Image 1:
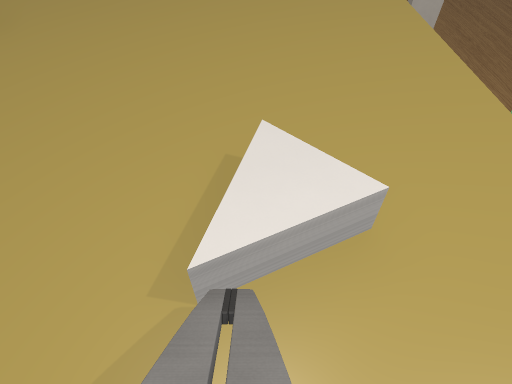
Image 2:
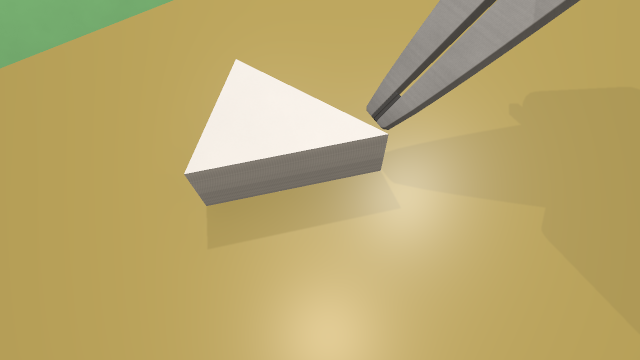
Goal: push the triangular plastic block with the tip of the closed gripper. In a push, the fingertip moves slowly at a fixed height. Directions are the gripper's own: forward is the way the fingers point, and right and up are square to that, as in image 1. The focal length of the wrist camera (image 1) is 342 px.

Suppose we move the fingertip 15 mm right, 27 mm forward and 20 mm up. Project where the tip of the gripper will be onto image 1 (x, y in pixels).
(267, 222)

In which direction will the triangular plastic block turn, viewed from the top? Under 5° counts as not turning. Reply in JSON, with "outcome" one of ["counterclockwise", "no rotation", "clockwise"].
{"outcome": "clockwise"}
